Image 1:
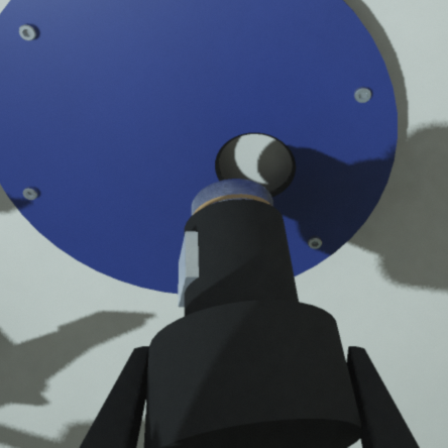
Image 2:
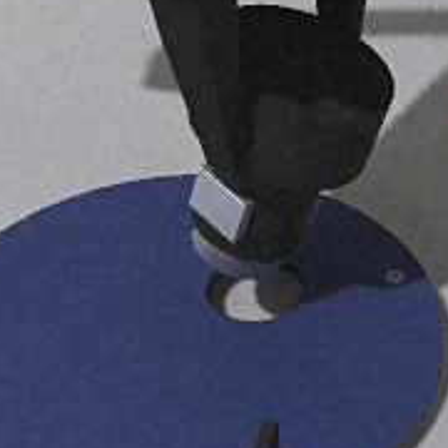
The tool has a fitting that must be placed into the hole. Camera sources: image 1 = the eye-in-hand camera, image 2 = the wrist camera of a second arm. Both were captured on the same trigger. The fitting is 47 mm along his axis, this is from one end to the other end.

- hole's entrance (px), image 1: [255, 167]
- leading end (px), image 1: [232, 202]
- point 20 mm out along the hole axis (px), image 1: [252, 218]
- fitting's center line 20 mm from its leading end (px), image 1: [239, 285]
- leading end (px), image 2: [238, 248]
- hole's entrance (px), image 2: [256, 287]
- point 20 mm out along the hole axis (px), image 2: [250, 214]
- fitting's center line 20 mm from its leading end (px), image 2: [263, 174]
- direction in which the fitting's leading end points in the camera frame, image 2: [-0.34, 0.69, 0.64]
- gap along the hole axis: 14.6 mm
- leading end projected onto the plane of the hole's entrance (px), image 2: [242, 300]
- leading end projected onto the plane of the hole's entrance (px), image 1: [236, 166]

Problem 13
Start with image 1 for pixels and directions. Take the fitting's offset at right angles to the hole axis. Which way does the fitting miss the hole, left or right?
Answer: left

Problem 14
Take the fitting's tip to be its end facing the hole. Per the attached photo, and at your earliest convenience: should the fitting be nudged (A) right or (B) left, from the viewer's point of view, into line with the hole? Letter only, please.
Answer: A

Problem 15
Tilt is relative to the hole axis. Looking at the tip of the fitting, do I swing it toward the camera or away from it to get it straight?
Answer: Away

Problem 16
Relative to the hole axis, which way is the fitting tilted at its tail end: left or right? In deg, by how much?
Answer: right, 10°

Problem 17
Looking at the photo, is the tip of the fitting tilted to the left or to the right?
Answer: To the left.

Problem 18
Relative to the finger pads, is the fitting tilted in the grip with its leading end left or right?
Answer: left
